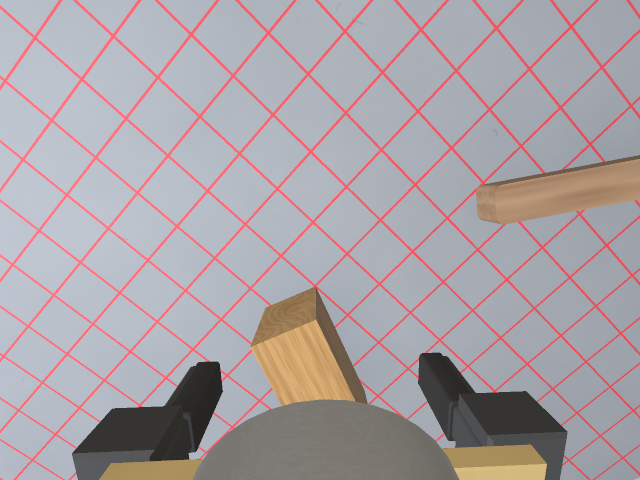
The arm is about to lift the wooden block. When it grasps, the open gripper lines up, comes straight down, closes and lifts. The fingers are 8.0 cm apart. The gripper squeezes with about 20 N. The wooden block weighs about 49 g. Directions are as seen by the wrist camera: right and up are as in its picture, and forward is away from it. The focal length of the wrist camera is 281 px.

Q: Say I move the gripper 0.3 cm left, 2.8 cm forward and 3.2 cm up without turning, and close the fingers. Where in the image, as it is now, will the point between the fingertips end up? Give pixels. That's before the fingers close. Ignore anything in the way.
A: (314, 283)

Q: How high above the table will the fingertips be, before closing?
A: 0.9 cm

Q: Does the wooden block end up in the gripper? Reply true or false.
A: false

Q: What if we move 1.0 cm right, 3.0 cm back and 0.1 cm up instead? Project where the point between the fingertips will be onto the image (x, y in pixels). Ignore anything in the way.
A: (353, 417)

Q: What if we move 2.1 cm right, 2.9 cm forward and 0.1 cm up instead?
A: (362, 344)

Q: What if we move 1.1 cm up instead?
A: (320, 346)
